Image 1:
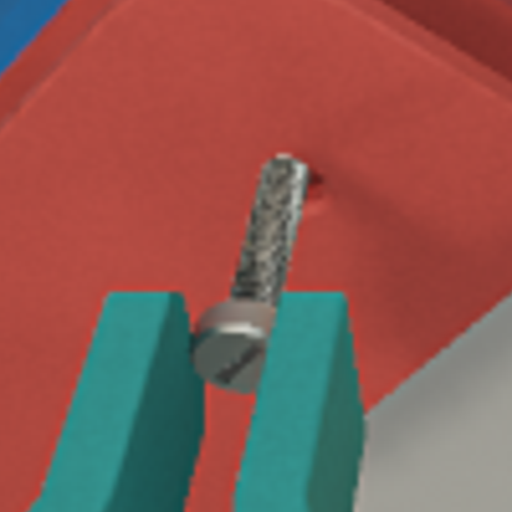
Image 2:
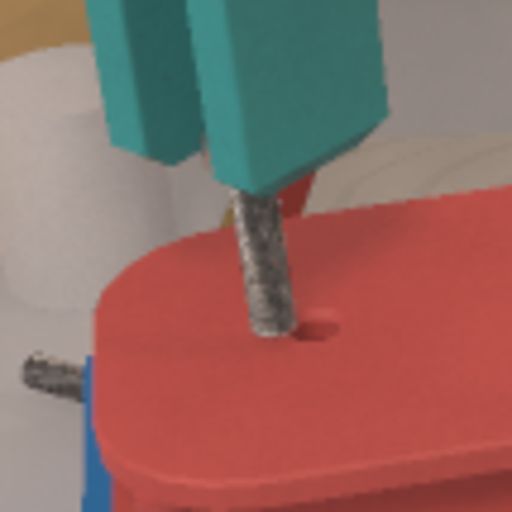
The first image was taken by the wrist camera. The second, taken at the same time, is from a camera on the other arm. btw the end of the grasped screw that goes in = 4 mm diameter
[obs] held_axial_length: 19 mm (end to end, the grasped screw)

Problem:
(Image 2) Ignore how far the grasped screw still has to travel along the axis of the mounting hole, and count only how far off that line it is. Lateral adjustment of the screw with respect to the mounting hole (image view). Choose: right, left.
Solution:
Right

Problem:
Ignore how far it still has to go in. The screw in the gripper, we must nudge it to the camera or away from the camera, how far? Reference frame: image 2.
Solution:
Away from the camera, 3 mm.

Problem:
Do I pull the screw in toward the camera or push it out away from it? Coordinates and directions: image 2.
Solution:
Push it out away from the camera, 3 mm.
